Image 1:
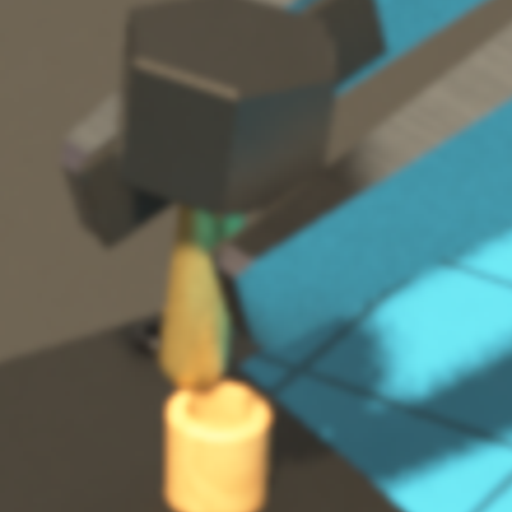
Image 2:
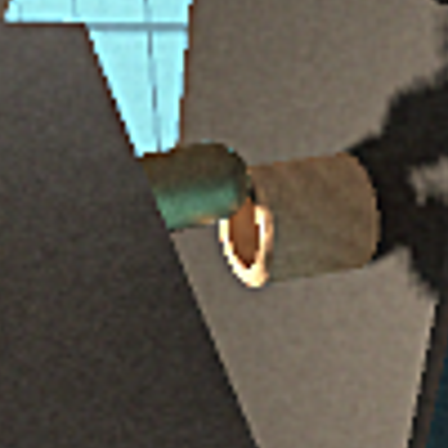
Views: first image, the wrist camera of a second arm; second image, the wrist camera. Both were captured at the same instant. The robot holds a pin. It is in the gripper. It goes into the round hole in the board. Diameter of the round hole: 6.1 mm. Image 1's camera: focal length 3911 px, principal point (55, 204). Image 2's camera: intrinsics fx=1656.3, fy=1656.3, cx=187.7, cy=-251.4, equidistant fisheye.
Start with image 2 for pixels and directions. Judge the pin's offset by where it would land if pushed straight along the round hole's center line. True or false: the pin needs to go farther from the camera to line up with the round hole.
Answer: True
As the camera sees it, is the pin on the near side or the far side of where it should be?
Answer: the near side
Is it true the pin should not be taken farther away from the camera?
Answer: No
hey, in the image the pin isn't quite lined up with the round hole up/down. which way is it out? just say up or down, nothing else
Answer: up
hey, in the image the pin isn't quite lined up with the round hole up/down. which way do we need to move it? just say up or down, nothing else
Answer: down
